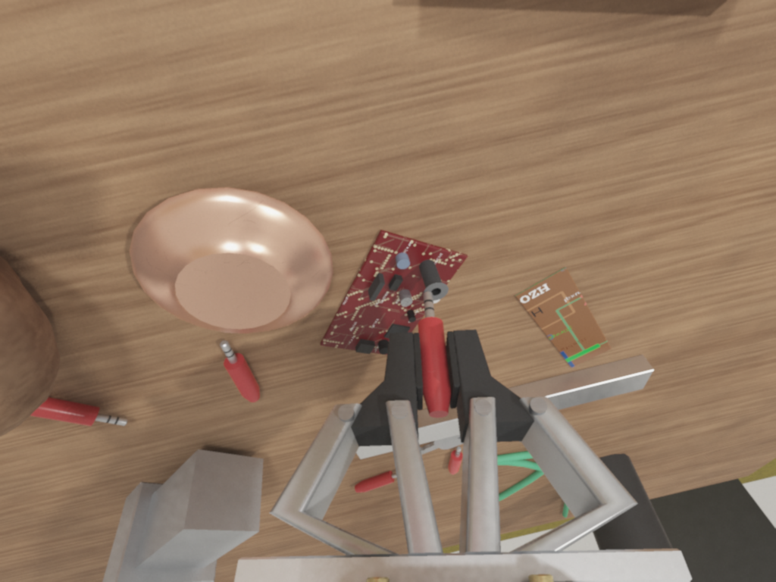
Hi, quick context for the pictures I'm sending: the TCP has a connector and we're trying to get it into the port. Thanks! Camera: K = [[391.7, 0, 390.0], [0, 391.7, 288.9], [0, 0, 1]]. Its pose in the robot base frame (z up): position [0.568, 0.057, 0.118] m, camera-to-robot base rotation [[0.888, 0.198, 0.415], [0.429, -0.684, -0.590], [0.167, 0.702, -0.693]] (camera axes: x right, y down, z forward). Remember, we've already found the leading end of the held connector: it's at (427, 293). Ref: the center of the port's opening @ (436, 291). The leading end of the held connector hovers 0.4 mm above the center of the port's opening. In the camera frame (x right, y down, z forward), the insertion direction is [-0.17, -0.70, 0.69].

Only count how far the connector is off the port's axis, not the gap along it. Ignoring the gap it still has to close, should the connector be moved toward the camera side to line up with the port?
No

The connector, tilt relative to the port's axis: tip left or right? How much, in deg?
right, 10.3 deg

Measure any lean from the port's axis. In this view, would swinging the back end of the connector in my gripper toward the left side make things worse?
Yes
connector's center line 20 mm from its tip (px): (431, 338)

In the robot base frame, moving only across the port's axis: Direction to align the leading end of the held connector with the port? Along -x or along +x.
+x
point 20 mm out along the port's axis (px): (450, 332)
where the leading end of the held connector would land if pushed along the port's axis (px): (427, 292)

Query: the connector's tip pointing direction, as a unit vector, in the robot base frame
[0.09, 0.16, -0.98]
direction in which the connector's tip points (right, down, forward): [-0.01, -0.78, 0.62]
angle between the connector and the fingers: 0.0 deg

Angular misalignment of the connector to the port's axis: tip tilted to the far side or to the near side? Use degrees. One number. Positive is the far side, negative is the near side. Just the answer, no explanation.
-3.3

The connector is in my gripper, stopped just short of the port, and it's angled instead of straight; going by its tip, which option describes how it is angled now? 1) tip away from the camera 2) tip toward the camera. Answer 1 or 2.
2

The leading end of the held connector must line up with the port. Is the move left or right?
right

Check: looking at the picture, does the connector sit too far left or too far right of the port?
Too far left

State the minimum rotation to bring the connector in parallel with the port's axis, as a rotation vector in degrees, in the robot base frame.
[-9, 5, 0]
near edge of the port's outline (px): (434, 288)

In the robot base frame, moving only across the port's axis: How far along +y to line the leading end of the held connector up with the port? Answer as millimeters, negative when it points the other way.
1.3
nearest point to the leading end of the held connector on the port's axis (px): (436, 292)
